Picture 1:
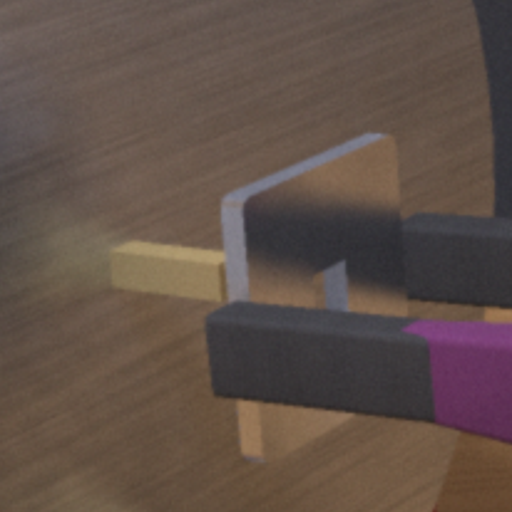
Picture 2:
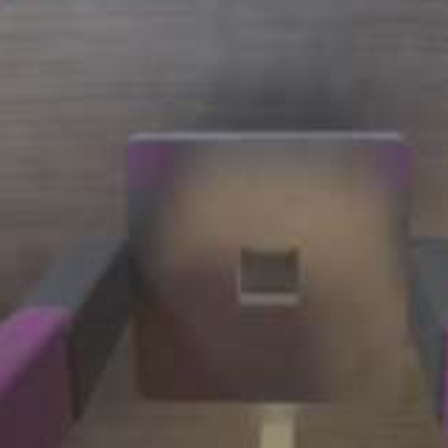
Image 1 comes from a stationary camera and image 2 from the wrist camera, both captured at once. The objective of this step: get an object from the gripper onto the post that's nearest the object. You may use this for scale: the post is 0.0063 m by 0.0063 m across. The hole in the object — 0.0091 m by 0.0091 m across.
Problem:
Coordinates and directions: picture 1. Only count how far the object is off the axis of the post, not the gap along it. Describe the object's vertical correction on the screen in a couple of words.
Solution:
Move it up
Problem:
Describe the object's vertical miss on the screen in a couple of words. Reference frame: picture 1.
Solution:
Too far down
